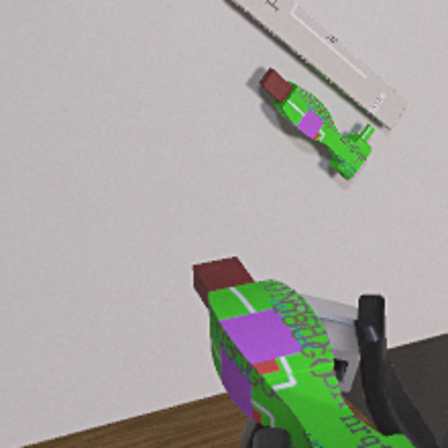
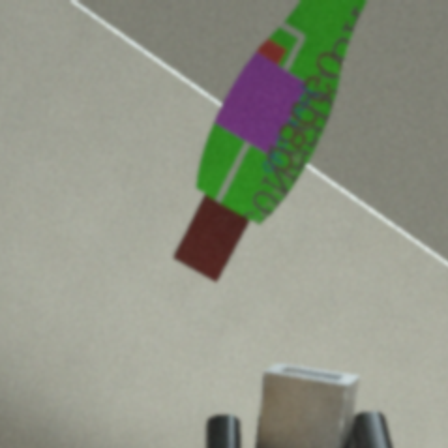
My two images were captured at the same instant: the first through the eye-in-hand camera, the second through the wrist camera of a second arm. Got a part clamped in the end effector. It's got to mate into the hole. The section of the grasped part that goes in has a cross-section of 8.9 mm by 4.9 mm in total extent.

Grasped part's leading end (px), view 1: (214, 271)
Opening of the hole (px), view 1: (325, 367)
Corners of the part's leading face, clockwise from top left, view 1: (193, 264), (235, 256), (235, 277), (194, 286)
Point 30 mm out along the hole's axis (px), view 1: (331, 437)
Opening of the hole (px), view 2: (312, 373)
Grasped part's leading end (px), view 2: (196, 267)
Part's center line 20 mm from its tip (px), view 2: (249, 164)
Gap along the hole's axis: 12.0 mm
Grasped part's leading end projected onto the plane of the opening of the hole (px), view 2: (190, 334)
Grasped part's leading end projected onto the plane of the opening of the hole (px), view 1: (218, 249)
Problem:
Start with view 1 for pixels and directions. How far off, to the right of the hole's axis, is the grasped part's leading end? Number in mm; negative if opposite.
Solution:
-22.7
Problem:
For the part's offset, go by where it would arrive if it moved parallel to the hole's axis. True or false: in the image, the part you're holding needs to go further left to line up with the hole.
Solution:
False
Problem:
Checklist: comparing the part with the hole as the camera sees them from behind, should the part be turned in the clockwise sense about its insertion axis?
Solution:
Yes
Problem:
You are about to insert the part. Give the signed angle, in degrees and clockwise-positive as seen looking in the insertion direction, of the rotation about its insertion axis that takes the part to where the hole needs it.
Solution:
+15°
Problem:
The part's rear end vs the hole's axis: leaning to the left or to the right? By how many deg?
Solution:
Right, 23 deg
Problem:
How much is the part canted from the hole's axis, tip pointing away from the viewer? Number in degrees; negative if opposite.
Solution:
-12
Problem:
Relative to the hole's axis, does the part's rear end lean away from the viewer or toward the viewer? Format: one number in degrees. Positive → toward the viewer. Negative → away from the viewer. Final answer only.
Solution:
-12
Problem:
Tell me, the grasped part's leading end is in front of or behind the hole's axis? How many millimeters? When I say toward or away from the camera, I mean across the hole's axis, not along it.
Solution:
In front, 25.6 mm
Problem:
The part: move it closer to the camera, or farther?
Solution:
Farther
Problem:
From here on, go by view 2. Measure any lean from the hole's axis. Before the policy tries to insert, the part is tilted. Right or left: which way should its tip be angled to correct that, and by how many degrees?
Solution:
Right, 23 degrees
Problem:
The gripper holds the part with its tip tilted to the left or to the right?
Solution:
The tip is tilted to the left.
